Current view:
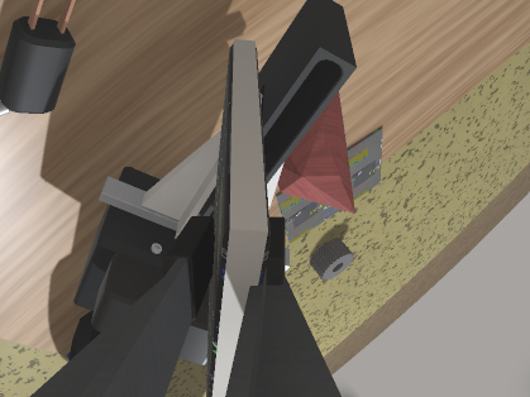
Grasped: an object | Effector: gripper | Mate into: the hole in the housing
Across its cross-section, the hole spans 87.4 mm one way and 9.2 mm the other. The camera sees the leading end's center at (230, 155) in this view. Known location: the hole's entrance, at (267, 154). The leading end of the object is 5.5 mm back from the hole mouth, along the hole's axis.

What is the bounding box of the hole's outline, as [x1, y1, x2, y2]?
[207, 57, 345, 228]
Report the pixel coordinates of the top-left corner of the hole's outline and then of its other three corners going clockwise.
(321, 57), (345, 71), (226, 228), (207, 220)
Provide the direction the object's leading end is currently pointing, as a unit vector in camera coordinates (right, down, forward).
[-0.06, -0.66, 0.75]
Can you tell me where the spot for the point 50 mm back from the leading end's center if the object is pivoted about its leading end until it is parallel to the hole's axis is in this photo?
(214, 268)
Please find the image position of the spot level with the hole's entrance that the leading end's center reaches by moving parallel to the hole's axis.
(232, 145)
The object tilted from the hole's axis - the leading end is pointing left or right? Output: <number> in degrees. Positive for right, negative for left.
-4
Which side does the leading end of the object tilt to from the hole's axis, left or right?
left
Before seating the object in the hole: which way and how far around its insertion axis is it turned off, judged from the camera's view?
counterclockwise 21°
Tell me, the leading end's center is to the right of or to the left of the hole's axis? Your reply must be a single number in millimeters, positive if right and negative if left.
-13
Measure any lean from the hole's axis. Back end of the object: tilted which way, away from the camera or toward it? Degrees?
Toward the camera, 4°
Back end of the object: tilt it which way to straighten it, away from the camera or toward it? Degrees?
Away from the camera, 4°
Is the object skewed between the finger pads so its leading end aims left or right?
left
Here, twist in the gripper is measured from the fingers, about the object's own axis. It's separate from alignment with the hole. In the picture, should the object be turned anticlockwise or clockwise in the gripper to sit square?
anticlockwise
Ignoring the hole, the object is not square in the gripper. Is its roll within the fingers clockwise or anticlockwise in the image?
Clockwise
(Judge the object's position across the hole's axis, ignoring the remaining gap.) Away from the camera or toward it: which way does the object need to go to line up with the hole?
away
